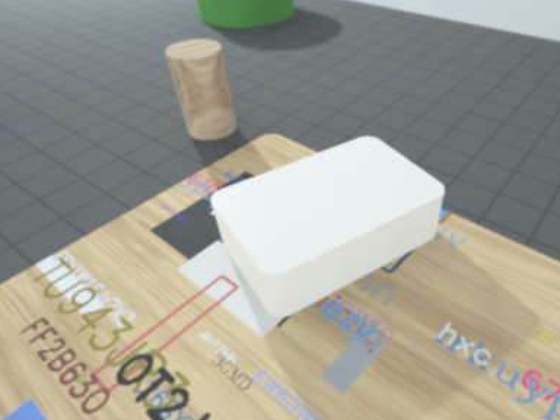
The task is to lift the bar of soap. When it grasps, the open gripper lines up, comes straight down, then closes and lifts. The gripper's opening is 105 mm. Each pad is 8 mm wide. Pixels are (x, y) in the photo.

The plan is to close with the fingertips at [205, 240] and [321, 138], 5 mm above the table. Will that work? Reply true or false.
false
